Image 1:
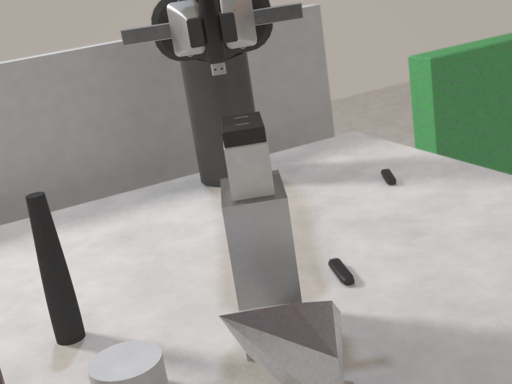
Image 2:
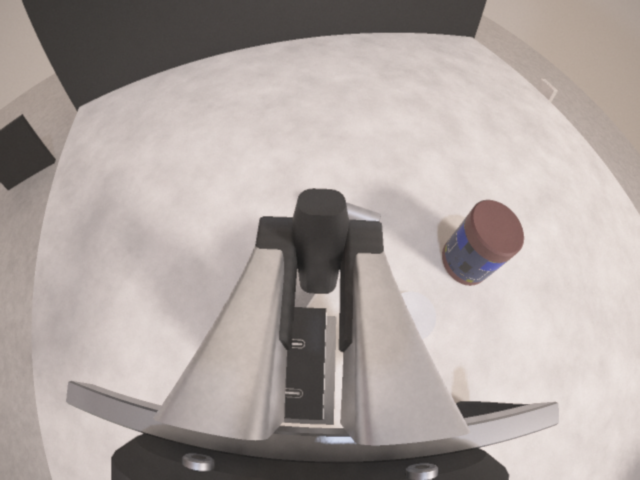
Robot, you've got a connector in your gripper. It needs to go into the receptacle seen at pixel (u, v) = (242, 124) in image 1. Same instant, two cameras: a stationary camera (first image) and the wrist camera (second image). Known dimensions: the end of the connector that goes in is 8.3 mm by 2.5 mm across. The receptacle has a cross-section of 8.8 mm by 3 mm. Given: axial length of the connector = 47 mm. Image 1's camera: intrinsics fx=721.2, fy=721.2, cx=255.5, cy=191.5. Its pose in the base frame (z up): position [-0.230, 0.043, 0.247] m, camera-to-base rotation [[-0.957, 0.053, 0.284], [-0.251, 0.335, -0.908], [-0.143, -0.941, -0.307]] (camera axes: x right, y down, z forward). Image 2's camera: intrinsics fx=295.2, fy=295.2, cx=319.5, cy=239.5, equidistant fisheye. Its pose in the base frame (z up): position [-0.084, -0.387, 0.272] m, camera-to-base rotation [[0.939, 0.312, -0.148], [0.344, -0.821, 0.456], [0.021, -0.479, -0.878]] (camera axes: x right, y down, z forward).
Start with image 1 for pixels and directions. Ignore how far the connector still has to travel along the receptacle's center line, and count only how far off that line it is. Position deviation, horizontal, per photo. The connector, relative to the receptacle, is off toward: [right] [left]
Left
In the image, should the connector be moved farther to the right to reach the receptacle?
Yes
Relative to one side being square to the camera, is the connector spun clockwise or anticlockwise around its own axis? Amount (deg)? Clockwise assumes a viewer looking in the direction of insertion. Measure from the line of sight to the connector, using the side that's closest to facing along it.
Unclear from this view: probably between 25° clockwise and 9° anticlockwise. I'd look again from closer, or from another side.
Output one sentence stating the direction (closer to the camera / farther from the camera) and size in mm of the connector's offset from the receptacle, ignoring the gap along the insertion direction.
The connector is 12 mm closer to the camera.
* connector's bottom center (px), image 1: (219, 74)
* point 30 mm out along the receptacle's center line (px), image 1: (234, 76)
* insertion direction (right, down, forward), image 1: [0.14, 0.94, 0.31]
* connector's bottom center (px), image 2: (317, 290)
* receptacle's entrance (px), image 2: (293, 343)
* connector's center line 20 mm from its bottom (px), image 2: (318, 264)
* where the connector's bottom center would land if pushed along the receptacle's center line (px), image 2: (316, 316)
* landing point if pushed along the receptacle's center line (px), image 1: (228, 130)
